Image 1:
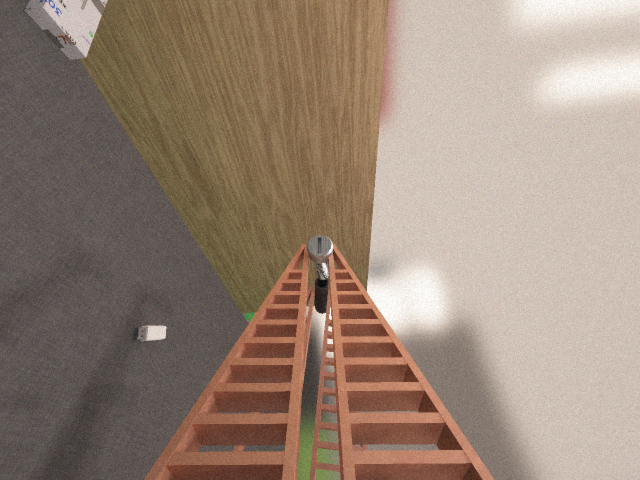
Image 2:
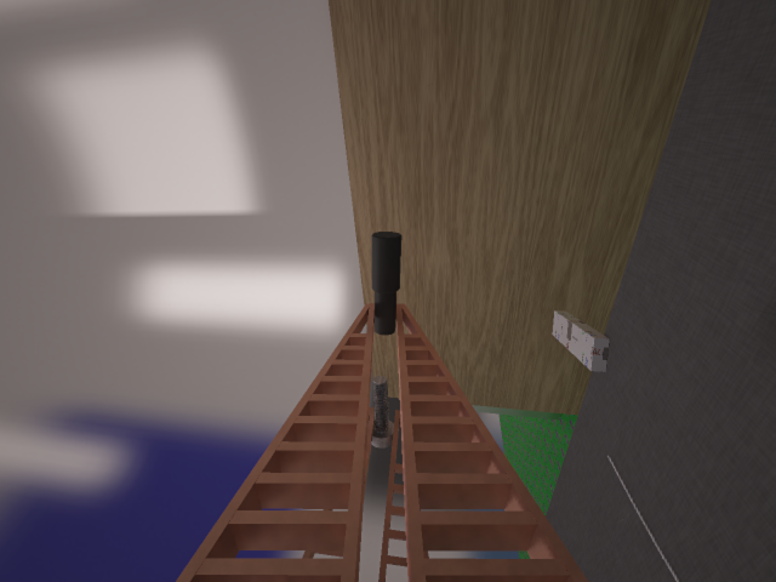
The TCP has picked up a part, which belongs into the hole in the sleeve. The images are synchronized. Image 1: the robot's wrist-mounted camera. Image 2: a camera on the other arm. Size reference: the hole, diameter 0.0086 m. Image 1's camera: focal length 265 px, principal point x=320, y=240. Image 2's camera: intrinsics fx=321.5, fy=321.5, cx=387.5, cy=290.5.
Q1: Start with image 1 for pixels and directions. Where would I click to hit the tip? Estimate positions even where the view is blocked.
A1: x=323, y=274
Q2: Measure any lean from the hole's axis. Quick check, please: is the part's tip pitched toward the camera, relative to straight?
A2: No
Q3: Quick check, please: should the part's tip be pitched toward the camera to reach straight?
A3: Yes
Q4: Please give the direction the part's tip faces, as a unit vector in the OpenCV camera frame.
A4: [0.06, 0.53, 0.85]
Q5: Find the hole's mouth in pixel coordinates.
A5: x=321, y=282
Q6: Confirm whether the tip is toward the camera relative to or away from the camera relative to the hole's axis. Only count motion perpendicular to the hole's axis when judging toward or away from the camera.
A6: Toward
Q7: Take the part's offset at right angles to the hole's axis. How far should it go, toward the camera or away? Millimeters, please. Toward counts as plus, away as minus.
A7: -7 mm
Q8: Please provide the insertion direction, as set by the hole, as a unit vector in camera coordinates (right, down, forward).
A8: [0.02, 0.58, 0.81]
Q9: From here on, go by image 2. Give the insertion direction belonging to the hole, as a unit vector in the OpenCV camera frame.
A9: [0.02, -0.93, -0.38]
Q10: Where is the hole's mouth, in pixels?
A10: x=385, y=330
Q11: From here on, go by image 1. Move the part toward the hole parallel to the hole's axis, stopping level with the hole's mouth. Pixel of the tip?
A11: x=323, y=290
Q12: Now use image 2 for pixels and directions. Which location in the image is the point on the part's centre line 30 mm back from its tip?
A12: x=381, y=424
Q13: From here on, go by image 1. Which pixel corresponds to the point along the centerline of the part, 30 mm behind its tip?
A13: x=320, y=253
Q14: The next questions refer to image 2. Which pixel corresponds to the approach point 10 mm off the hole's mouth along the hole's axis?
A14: x=384, y=346
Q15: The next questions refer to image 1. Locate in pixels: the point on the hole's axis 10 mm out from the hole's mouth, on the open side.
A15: x=321, y=276
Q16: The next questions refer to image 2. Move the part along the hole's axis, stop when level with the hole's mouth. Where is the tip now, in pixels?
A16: x=380, y=336
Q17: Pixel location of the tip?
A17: x=380, y=379
